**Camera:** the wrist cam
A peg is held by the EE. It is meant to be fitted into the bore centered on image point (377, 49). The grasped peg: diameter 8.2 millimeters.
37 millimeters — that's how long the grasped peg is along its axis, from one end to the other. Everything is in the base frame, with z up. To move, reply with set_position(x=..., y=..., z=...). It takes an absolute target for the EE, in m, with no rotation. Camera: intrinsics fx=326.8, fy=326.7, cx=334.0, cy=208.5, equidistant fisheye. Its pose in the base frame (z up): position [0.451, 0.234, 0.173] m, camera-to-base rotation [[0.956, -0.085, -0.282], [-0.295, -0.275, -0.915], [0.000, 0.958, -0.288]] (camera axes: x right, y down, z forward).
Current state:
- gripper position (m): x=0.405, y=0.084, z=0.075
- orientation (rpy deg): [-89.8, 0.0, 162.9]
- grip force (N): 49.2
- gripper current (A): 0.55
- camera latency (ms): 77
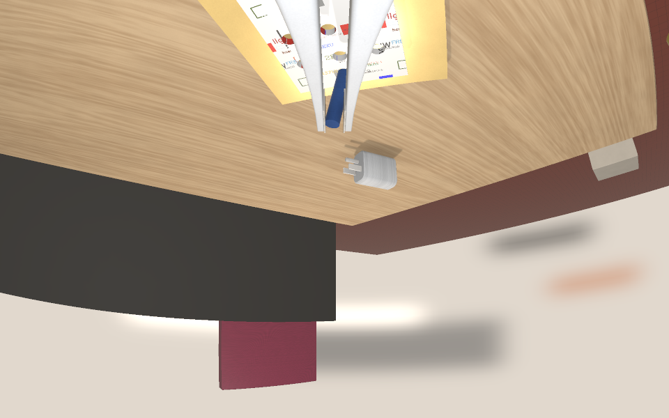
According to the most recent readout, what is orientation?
[-89.8, 0.0, 162.9]

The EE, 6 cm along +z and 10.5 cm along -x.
set_position(x=0.300, y=0.084, z=0.135)

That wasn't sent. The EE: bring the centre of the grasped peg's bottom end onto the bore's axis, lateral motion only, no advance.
set_position(x=0.426, y=0.084, z=0.075)
